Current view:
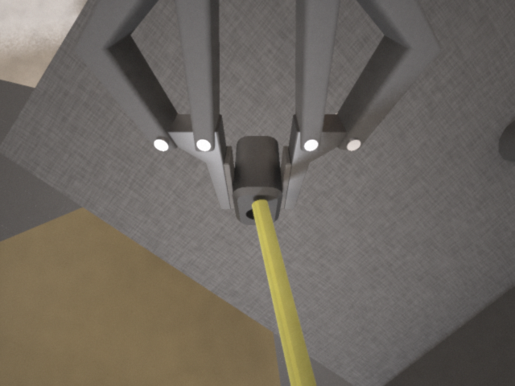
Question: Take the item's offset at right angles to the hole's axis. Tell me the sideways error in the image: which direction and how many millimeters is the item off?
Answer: Right, 0.9 mm
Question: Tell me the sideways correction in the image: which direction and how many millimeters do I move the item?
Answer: Left, 0.9 mm
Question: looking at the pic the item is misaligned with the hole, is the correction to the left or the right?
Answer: to the left
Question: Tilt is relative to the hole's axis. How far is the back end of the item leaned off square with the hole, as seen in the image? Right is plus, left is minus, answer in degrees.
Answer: 12°
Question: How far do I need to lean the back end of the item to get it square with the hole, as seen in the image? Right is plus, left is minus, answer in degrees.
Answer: -12°
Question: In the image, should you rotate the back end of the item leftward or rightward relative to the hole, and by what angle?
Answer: Leftward, 12°
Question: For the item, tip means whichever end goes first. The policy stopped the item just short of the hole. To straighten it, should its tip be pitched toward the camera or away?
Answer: Its tip should be pitched away from the camera.
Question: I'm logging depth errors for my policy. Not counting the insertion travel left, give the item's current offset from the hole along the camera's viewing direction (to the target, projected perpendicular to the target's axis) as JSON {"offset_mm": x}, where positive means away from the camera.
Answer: {"offset_mm": -13.7}
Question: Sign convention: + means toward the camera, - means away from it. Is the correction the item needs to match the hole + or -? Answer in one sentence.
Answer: The correction is -.
